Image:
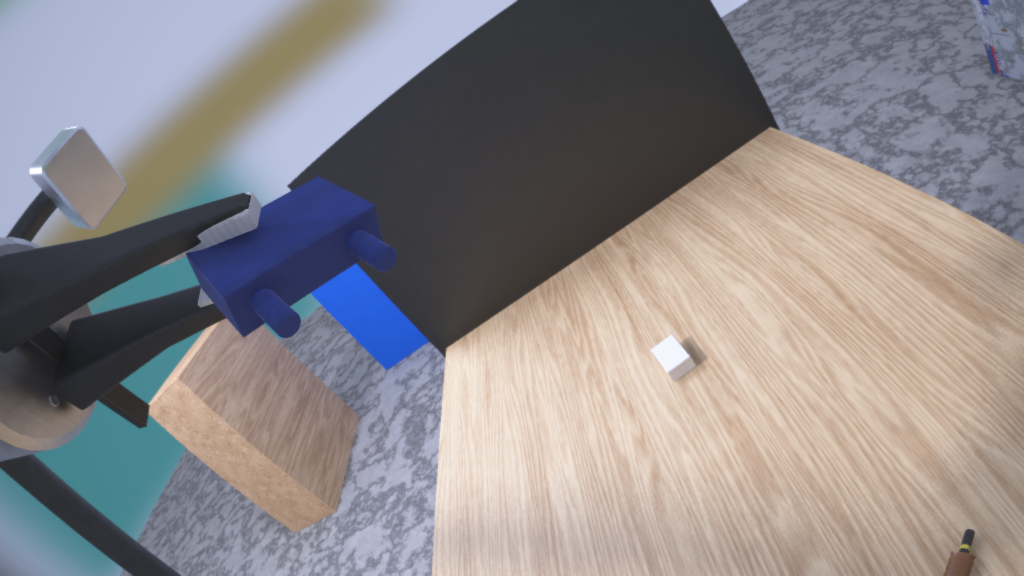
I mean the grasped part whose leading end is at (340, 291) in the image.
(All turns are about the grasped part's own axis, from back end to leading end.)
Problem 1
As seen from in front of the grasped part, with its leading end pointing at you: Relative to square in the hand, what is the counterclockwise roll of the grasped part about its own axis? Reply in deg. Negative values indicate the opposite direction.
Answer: -15
